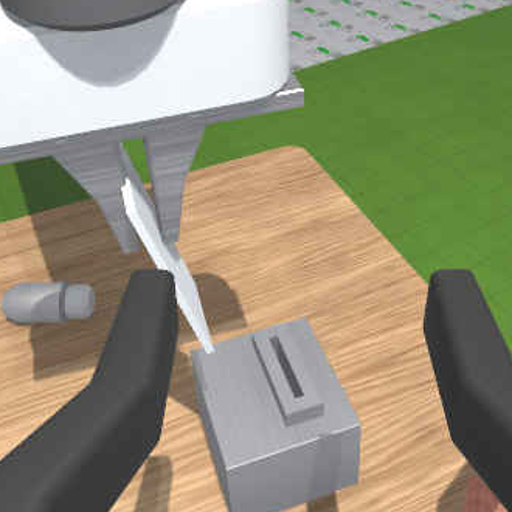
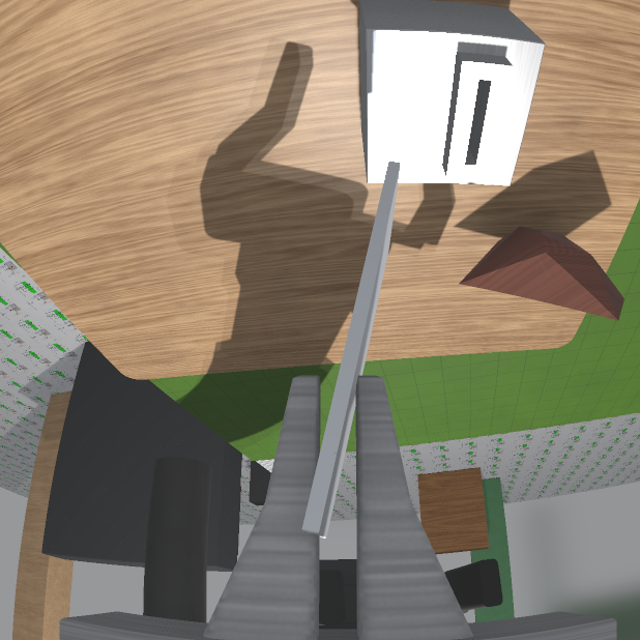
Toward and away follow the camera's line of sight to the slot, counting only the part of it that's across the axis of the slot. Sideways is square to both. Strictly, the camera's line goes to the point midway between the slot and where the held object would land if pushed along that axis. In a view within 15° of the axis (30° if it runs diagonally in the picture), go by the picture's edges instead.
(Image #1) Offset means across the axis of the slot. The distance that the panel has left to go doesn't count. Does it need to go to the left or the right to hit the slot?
right
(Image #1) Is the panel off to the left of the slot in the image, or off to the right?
It's off to the left.
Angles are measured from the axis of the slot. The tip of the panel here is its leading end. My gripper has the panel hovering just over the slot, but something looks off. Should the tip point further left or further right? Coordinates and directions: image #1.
Further left.
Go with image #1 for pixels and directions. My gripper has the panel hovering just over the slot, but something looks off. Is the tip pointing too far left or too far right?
Too far right.
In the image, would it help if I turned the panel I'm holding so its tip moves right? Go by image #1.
No
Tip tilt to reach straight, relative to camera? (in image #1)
10° toward the camera.
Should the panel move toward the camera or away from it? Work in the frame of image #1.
away
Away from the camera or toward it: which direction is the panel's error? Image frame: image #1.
Toward the camera.
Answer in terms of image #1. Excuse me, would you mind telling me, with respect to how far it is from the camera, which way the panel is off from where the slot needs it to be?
Too near the camera
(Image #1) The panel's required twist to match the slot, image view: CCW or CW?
CCW
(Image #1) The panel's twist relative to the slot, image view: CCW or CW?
CW
